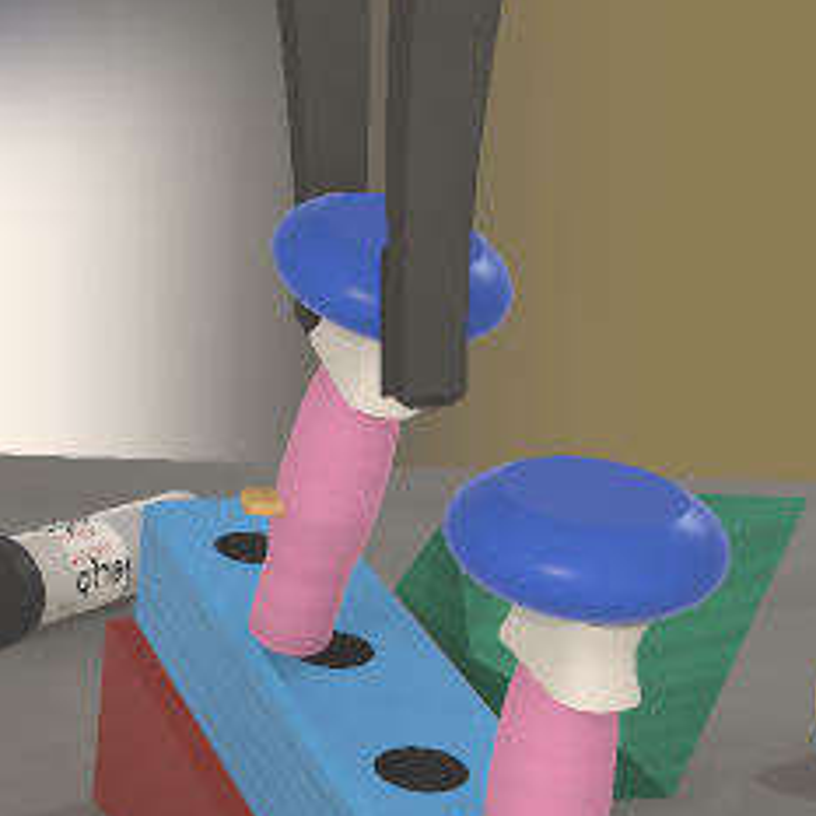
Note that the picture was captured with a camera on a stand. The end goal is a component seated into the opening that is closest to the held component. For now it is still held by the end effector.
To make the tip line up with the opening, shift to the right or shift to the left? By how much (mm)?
right, 5.7 mm
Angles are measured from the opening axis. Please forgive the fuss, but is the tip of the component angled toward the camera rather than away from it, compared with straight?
No
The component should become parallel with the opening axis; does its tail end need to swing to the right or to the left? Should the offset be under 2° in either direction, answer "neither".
left
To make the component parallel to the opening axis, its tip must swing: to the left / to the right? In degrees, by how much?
right, 9°
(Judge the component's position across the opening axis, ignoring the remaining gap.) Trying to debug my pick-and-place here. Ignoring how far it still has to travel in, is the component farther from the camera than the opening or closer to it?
Closer
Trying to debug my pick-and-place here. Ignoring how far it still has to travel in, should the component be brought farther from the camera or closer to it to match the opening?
Farther
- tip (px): (288, 632)
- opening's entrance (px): (330, 648)
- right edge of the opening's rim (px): (374, 653)
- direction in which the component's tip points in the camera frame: [-0.28, 0.84, 0.47]
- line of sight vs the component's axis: 57°
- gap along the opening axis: 3.0 mm
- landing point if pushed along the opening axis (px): (286, 653)
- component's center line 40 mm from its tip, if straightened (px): (318, 343)
